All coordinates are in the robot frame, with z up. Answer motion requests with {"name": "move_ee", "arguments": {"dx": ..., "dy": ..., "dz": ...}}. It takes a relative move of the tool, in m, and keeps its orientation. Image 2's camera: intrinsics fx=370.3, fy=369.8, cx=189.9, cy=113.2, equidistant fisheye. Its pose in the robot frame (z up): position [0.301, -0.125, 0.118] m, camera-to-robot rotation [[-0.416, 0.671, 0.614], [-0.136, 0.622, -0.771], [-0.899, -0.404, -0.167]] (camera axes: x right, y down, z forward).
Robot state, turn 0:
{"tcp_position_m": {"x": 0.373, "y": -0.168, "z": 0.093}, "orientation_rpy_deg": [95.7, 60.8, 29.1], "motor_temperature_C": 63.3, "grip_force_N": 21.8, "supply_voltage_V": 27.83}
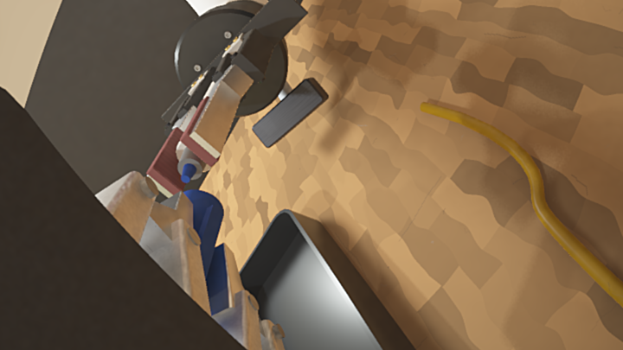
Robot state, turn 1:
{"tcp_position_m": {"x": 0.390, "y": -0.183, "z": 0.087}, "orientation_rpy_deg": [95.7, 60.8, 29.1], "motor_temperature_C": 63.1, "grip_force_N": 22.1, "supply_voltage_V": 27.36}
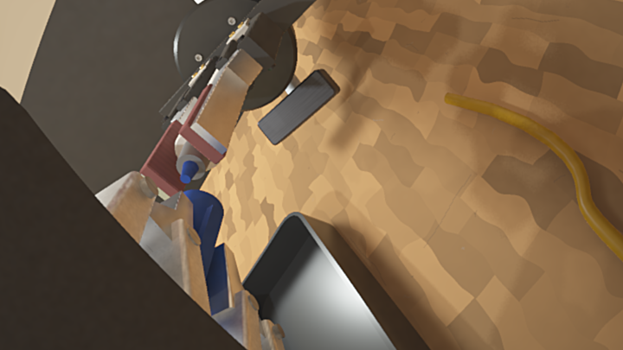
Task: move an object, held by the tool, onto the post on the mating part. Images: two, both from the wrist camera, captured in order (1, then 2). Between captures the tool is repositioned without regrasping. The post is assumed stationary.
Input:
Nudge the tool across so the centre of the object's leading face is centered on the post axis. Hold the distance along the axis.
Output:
{"name": "move_ee", "arguments": {"dx": 0.000, "dy": -0.002, "dz": 0.008}}
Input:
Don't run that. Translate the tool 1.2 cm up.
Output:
{"name": "move_ee", "arguments": {"dx": 0.000, "dy": 0.000, "dz": 0.012}}
